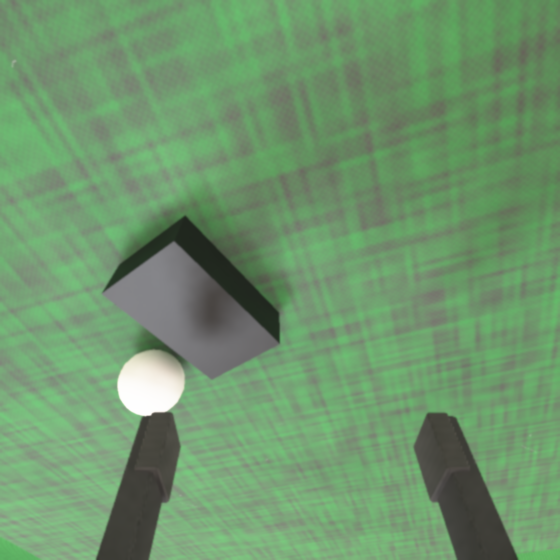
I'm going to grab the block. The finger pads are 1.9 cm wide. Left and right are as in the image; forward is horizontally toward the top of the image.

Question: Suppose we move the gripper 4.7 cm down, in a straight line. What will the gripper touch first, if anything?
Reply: The block

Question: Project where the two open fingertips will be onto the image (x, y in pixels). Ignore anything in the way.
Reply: (198, 337) and (387, 338)
